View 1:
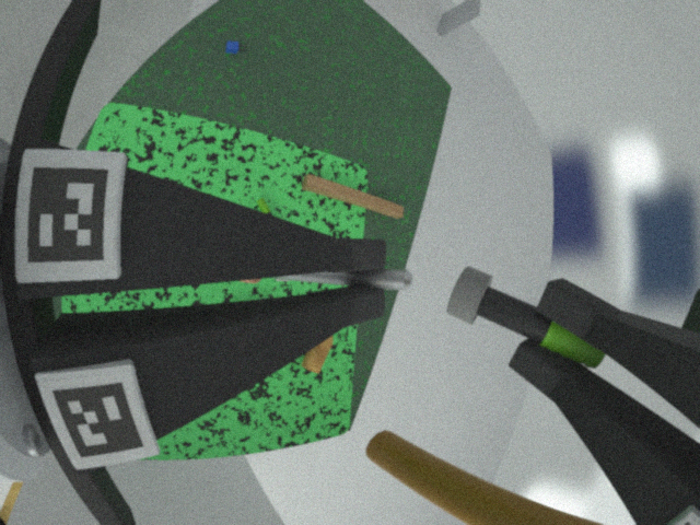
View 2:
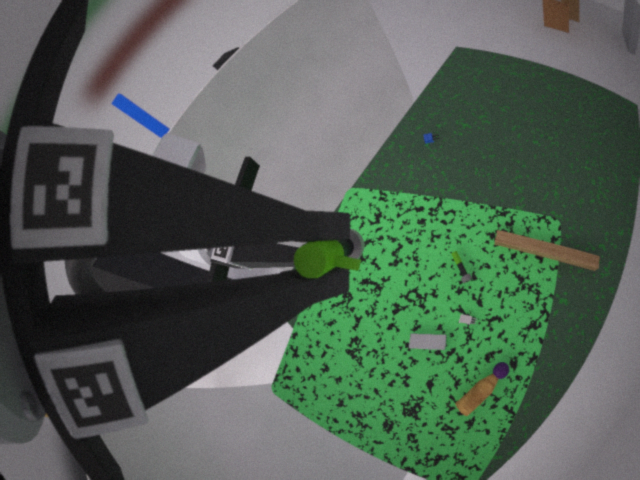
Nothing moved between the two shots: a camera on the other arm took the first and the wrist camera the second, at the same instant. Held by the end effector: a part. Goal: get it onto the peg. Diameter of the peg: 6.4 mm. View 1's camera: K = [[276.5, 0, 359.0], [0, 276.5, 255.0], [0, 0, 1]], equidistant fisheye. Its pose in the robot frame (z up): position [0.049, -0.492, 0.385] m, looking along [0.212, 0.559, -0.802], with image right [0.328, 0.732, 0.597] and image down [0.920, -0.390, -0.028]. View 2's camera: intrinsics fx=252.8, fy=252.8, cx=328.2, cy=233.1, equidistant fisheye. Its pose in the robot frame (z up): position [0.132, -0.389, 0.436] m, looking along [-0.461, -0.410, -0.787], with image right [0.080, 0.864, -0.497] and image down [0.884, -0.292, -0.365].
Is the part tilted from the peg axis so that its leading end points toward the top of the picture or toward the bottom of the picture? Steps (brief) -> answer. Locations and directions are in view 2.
Leading end at (347, 245)
30 mm back along its center line: (328, 253)
If it were straight, that would be at (350, 229)
The difference has a component of 22.6 px toward the bottom of the picture
At about 2.88 px/mm, that's 22.6 / 2.88 = 7.8 mm
Its tail end leans asin(7.8 / 30) = 15° that way, so its leading end points toward the top of the picture
Answer: Up
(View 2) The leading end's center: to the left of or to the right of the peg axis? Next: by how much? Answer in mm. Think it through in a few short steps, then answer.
Leading end at (347, 245), peg at (343, 244)
Gap along the axis ≈ 14.2 mm
Pushed straight on, it lands at (346, 250)
Its miss has a component of 3.3 px right
Scale that way ≈ 1.95 px/mm
Offset = 3.3 / 1.95 = 1.7 mm
Answer: Right, 1.7 mm
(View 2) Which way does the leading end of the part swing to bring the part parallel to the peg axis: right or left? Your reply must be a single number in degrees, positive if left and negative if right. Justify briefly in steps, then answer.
Leading end at (347, 245)
30 mm back along its center line: (328, 253)
If it were straight, that would be at (350, 229)
The difference has a component of 22.0 px left
At about 2.93 px/mm, that's 22.0 / 2.93 = 7.5 mm
Its tail end leans asin(7.5 / 30) = 14° that way, so its leading end points right
Answer: +14
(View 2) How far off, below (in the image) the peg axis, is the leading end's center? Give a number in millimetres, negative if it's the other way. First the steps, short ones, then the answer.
Leading end at (347, 245), peg at (343, 244)
Gap along the axis ≈ 14.2 mm
Pushed straight on, it lands at (346, 250)
Its miss has a component of 5.6 px toward the bottom of the picture
Scale that way ≈ 1.92 px/mm
Offset = 5.6 / 1.92 = 2.9 mm
Answer: +2.9
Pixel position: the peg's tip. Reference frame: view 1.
(411, 280)
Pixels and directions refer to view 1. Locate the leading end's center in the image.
(458, 290)
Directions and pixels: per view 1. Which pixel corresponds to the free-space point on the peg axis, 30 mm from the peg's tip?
(511, 285)
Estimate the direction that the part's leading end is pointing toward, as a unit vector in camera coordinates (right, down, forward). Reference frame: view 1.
[-0.77, -0.35, 0.53]
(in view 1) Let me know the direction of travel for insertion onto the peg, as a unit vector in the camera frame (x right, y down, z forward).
[-0.91, -0.03, 0.40]
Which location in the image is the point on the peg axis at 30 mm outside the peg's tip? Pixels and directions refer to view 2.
(344, 230)
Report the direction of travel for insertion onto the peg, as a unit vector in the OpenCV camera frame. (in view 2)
[0.04, 0.23, 0.97]
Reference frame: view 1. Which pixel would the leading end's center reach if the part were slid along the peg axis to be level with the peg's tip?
(412, 287)
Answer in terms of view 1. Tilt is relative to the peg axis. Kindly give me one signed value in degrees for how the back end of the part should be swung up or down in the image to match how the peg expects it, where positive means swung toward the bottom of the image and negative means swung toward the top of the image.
-19°
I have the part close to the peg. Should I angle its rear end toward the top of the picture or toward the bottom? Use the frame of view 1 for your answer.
Top
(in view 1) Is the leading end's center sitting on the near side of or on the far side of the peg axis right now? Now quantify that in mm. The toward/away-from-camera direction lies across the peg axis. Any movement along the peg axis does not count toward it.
Far side, 2.6 mm
